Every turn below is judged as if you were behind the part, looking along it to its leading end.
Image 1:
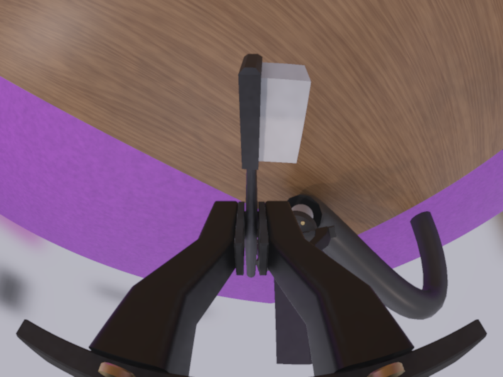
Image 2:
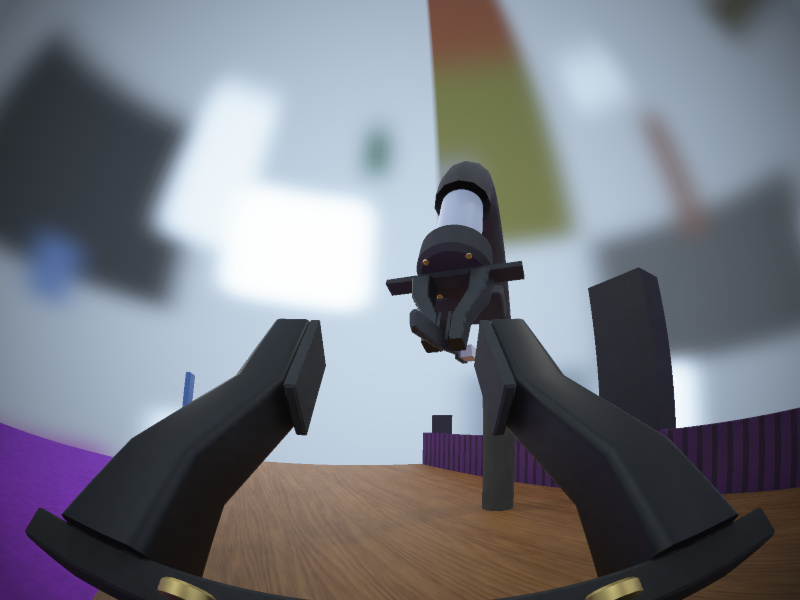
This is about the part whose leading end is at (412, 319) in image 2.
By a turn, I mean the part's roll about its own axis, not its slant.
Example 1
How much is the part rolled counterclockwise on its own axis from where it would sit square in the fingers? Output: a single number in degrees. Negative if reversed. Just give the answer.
-4
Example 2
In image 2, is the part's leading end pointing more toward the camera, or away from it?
toward
